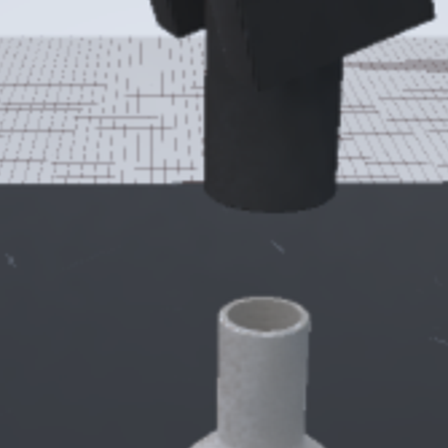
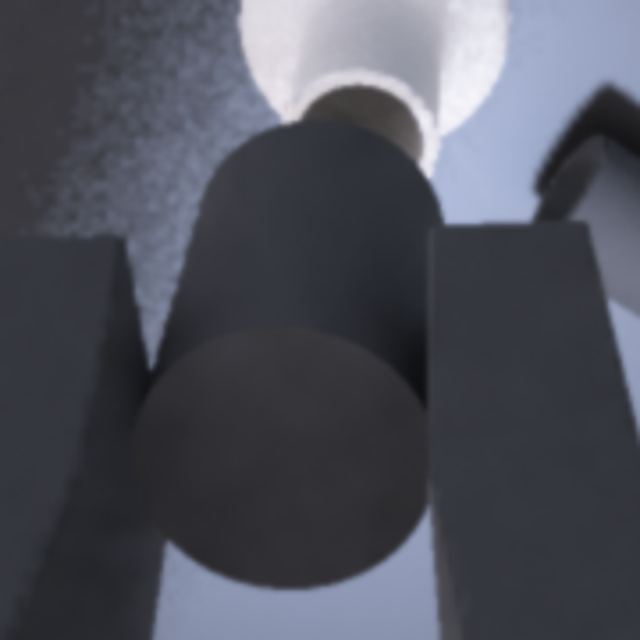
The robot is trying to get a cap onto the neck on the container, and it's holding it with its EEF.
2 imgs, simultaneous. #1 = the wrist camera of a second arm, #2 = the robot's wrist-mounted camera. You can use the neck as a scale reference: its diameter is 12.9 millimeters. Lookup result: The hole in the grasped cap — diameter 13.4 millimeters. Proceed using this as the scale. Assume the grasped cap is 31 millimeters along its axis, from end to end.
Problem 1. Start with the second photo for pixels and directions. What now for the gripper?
Shift the cap 1.9 mm right and 0.6 mm farther from the camera. Then guide it straight on.
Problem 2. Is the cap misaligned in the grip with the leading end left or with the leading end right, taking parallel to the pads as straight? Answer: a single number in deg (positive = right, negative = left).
0
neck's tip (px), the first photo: (264, 314)
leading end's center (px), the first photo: (269, 189)
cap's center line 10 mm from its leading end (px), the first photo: (272, 117)
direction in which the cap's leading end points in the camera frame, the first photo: [-0.01, 0.88, 0.48]
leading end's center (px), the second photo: (321, 231)
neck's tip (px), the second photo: (359, 144)
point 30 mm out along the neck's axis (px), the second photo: (335, 323)
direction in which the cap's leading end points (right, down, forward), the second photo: [0.01, -0.35, 0.94]
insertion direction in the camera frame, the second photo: [0.01, -0.35, 0.94]
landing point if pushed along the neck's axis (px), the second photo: (336, 134)
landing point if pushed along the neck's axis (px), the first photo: (265, 309)
